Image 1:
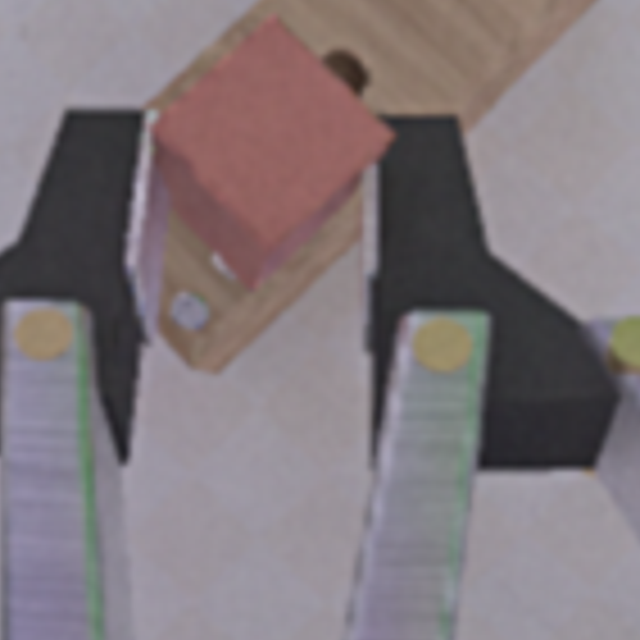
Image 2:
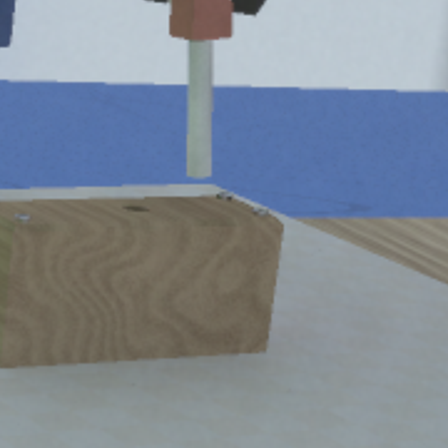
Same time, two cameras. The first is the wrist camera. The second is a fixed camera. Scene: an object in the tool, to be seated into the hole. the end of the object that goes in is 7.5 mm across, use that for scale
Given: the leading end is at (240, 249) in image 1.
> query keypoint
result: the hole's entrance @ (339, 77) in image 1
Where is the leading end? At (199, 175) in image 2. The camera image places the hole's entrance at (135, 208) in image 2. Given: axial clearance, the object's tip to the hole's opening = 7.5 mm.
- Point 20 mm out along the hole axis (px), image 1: (338, 40)
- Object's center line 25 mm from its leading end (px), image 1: (247, 223)
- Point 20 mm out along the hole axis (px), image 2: (143, 142)
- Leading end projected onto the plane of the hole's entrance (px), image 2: (196, 199)
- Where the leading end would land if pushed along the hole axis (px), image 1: (244, 255)
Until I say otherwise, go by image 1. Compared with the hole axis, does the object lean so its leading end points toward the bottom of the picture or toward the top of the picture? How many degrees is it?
1° down
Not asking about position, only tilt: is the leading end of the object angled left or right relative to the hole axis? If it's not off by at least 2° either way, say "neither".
Left
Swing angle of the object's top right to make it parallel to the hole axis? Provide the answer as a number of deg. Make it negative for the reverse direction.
-6
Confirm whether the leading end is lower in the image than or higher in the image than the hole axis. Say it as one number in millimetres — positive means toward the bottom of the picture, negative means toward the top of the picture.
25
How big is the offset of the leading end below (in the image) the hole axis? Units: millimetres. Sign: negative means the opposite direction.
25
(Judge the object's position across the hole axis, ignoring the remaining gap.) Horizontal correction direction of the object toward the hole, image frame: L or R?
R
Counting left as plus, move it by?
-13 mm
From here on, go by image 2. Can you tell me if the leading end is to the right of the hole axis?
Yes
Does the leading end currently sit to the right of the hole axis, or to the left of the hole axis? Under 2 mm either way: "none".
Right
